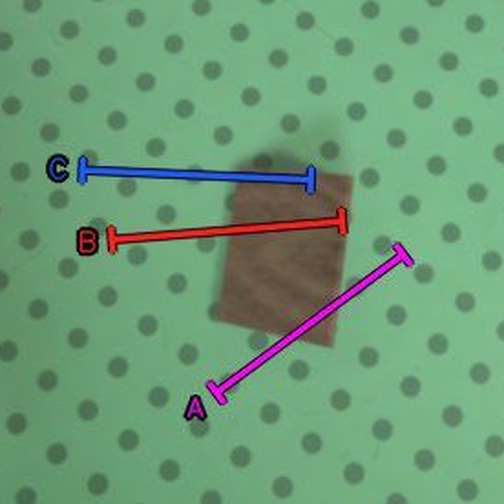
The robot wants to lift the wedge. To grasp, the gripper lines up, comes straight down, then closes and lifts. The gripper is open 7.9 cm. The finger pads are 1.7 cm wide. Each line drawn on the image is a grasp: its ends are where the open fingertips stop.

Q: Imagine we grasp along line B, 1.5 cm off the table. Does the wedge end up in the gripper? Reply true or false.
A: false
